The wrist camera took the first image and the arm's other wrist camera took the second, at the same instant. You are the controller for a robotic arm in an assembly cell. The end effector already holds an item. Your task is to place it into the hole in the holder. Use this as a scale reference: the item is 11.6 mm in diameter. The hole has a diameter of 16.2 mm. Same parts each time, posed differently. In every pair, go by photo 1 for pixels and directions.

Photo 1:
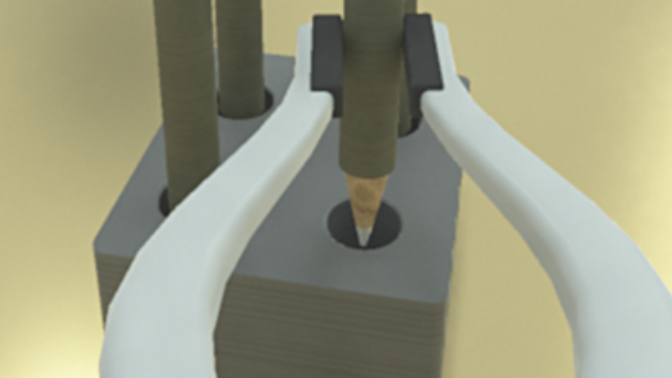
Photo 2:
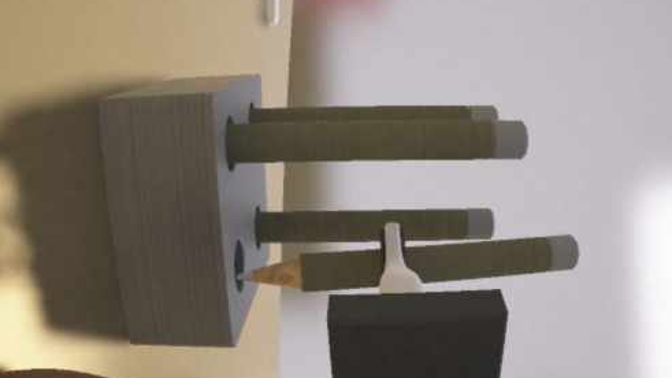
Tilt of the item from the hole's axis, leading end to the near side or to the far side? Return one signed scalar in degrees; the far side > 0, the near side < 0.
-7
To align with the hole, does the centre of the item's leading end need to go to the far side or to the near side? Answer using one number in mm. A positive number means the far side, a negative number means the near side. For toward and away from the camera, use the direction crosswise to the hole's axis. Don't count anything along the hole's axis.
7

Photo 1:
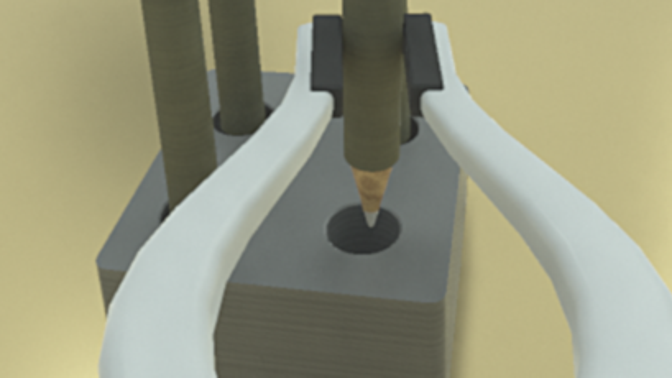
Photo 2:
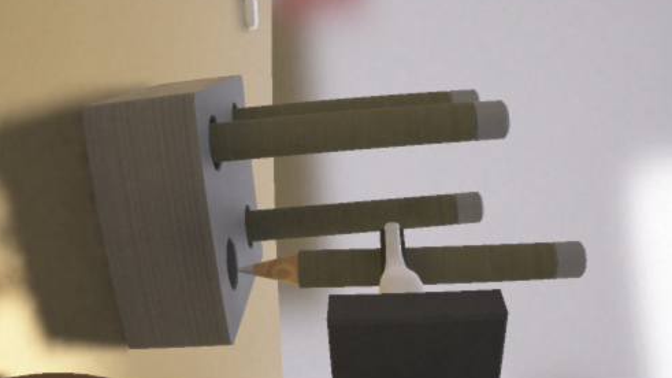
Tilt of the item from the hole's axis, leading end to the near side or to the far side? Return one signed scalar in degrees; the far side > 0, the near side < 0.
3
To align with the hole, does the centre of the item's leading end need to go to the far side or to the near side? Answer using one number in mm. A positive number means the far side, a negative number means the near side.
1

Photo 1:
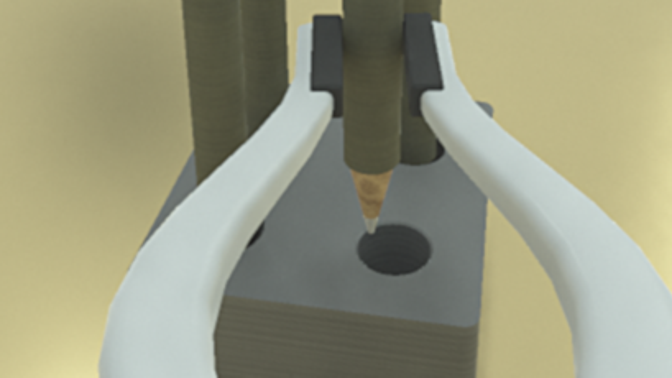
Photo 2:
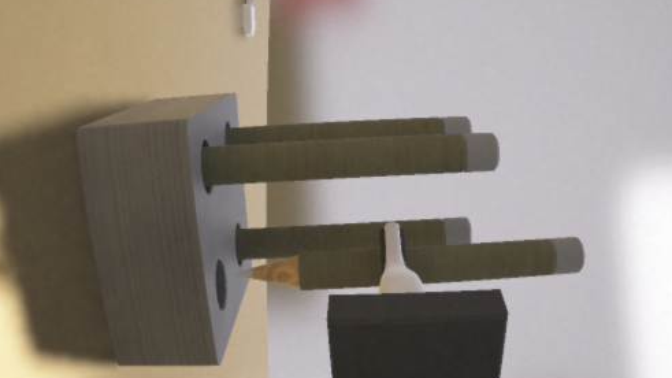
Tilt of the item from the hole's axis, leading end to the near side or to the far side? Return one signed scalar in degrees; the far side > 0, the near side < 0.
0
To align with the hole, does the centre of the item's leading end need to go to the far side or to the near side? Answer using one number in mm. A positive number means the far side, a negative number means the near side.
3
